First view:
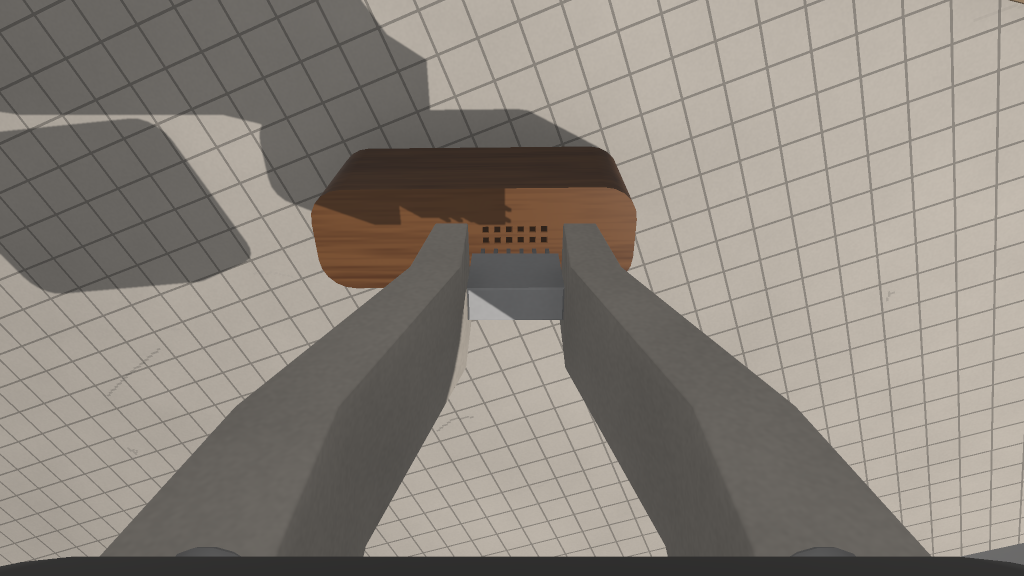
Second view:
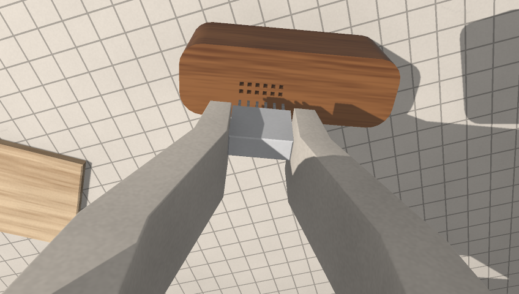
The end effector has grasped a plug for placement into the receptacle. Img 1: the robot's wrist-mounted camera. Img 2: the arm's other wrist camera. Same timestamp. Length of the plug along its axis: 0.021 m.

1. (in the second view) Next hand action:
Swing the plug's rear end 5.0° nearer to the camera, pivoting on its leading end. Move the plug 0.7 mm nearer to the camera. Then guide it straight in.

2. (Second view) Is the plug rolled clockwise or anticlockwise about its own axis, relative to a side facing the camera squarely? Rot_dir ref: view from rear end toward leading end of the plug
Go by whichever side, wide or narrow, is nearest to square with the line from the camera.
clockwise
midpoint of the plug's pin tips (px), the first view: (515, 256)
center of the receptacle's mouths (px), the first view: (514, 234)
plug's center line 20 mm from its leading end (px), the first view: (515, 301)
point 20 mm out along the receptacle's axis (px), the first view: (514, 280)
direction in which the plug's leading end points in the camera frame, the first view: [-0.01, -0.43, 0.90]
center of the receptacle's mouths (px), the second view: (261, 89)
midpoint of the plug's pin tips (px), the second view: (261, 106)
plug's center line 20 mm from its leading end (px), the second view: (260, 145)
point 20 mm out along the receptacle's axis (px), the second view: (261, 116)
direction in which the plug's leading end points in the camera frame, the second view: [0.02, -0.58, 0.82]
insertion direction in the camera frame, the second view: [0.00, -0.50, 0.86]
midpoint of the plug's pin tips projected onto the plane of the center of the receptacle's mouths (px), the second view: (260, 91)
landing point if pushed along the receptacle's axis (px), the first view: (515, 231)
